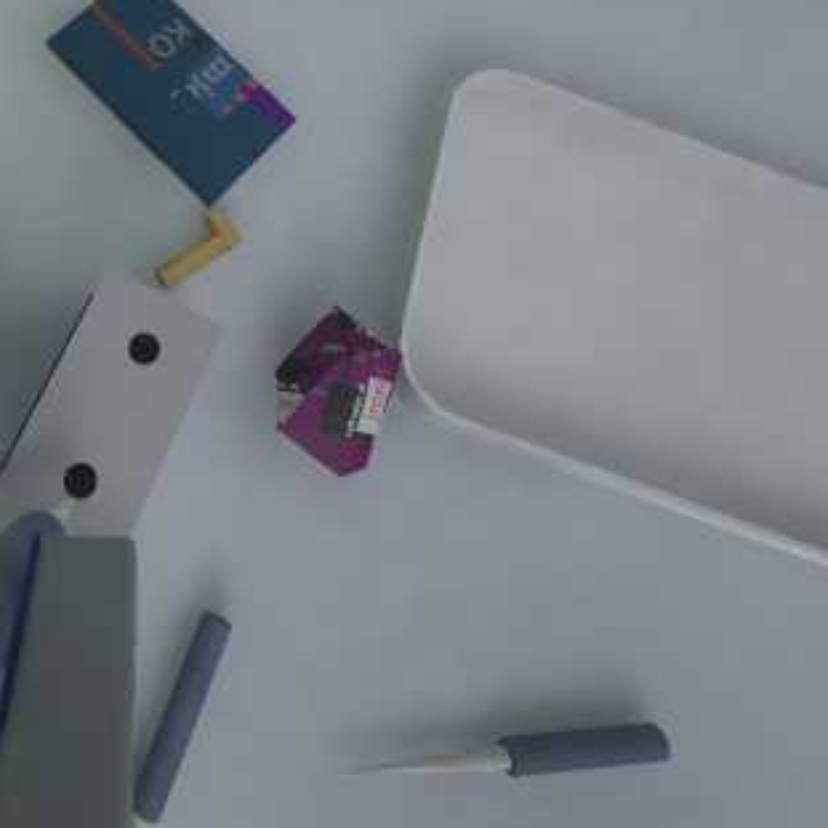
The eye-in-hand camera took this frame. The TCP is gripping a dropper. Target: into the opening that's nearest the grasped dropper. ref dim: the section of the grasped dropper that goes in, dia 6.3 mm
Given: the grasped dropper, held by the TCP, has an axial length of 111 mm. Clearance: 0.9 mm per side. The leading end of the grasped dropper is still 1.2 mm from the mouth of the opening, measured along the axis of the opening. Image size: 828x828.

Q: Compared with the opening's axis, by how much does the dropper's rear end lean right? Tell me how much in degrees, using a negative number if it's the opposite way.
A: -8
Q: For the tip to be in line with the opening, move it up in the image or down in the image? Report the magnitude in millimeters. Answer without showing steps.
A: 3.9 mm up
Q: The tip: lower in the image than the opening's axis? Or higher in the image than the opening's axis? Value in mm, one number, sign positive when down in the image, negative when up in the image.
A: 3.9
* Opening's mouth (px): [80, 481]
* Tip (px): [72, 499]
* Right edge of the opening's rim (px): [97, 480]
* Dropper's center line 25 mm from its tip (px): [59, 515]
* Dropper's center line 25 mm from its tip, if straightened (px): [76, 515]
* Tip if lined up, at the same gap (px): [80, 481]
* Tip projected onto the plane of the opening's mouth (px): [71, 499]
